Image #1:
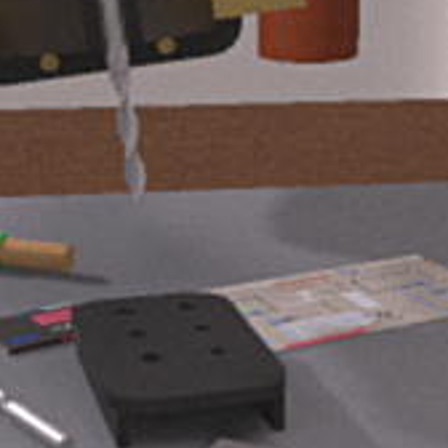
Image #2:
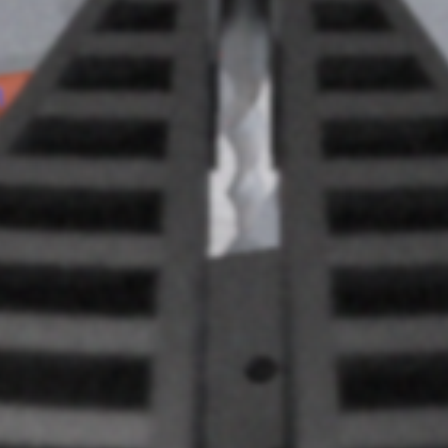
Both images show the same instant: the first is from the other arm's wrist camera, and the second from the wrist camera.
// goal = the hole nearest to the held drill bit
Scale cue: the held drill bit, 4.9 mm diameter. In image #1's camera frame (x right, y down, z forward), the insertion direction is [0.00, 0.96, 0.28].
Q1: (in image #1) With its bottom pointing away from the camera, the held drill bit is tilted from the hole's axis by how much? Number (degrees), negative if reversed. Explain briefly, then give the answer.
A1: If it were straight, the held drill bit would be seen about 75° from end-on
It's seen about 78° from end-on
Its back end leans 78 - 75 = 3° farther from the camera, so its bottom points closer to the camera
Answer: -3
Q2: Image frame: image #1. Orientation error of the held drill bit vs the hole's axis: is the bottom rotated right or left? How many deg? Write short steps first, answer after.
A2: Bottom at (138, 200)
30 mm back along its center line: (120, 76)
If it were straight, that would be at (136, 76)
The difference has a component of 16.6 px left
At about 4.29 px/mm, that's 16.6 / 4.29 = 3.9 mm
Its back end leans asin(3.9 / 30) = 7° that way, so its bottom points right
Answer: 7° right
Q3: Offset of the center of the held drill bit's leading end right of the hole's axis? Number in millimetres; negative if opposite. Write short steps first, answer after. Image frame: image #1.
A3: Bottom at (138, 200), hole at (151, 357)
Gap along the axis ≈ 40.6 mm
Pushed straight in, it lands at (141, 357)
Its miss has a component of 10.3 px left
Scale that way ≈ 4.03 px/mm
Offset = 10.3 / 4.03 = 2.6 mm
Answer: -2.6
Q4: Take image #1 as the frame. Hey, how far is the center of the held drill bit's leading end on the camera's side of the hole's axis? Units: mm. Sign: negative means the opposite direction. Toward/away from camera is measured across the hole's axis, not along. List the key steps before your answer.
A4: Image #1: bottom at (138, 200), hole at (151, 357)
Image #2: bottom at (244, 220), hole at (260, 369)
Let g be the gap along the axis, d the offset away from image #1's camera, and s the offset to the right in image #1
s ≈ -2.6 mm
In image #1 it looks 37.6 mm out along the axis: 0.92 g + 0.38 d = 37.6
In image #2 it looks 19.4 mm out along the axis: 0.5 g - 0.84 d + 0.23 s = 19.4
Solving: g = 40.7 mm, d = 0.4 mm
Answer: -0.4
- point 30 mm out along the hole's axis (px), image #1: (150, 242)
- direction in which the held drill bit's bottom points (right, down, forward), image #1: [0.13, 0.96, 0.23]
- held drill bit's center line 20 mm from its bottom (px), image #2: (244, 126)
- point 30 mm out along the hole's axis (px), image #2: (235, 265)
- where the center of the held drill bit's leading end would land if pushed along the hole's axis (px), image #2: (276, 370)
